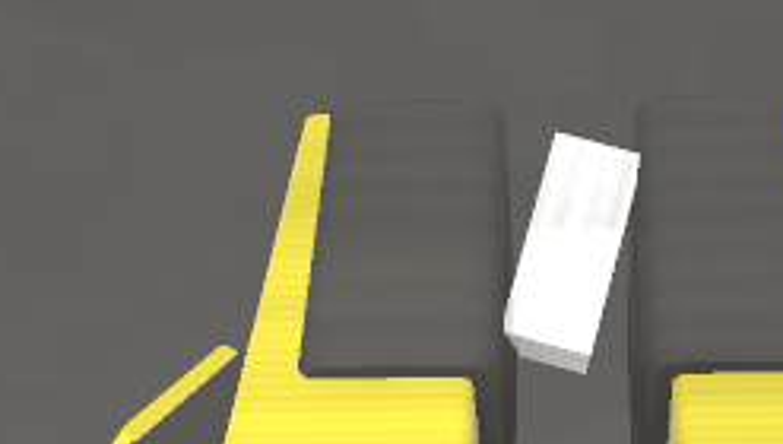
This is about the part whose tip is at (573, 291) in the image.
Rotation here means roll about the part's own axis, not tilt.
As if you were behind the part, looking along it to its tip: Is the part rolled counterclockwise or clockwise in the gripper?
clockwise

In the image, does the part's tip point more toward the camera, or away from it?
away
